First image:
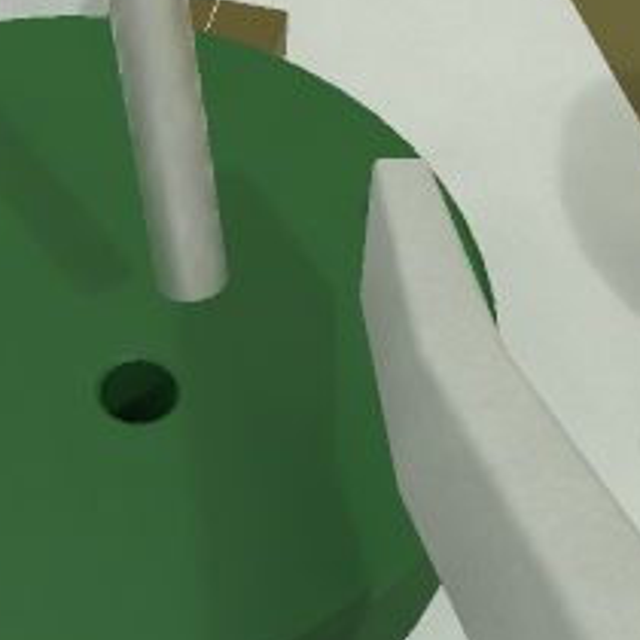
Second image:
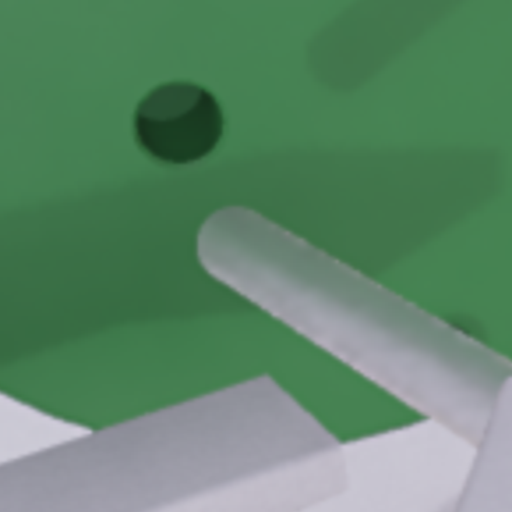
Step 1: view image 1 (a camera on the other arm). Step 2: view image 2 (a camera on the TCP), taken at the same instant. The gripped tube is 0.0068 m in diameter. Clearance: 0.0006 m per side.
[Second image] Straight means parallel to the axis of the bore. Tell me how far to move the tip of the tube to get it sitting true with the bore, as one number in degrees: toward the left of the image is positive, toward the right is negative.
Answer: -14°
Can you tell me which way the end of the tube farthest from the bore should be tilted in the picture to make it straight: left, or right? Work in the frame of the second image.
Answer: Left
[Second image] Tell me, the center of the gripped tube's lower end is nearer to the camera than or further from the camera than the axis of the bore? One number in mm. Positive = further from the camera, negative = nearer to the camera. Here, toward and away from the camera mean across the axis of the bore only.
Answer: 5.5
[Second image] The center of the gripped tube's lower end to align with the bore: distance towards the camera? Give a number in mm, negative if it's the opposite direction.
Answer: 5.5
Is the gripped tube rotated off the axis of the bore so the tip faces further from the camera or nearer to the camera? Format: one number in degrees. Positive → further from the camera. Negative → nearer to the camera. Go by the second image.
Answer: 4
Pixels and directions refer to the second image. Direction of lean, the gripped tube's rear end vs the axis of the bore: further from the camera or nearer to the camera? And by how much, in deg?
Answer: 4 deg nearer
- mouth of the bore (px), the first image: [138, 388]
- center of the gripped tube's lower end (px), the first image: [192, 279]
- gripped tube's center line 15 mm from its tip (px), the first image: [171, 148]
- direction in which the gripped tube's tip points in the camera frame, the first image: [0.15, 0.80, 0.58]
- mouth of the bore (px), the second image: [181, 125]
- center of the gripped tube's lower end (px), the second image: [233, 243]
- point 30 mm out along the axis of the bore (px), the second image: [240, 256]
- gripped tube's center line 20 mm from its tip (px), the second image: [324, 299]
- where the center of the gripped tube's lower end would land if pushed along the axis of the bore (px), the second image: [203, 175]
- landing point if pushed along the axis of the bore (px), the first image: [190, 378]
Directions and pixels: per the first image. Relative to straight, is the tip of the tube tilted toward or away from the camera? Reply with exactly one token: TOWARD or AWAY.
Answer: TOWARD
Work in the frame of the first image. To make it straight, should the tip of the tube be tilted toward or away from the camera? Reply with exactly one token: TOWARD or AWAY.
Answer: AWAY
